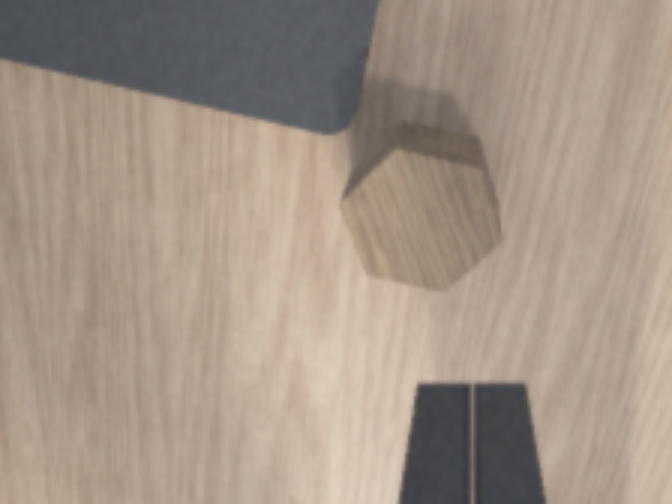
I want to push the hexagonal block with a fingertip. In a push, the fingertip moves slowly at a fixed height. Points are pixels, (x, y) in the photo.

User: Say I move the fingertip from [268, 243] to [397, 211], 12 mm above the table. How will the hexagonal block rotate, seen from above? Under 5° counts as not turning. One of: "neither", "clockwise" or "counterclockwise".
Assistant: neither

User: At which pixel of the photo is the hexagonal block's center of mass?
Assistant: [423, 205]

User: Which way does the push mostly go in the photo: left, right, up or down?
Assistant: right
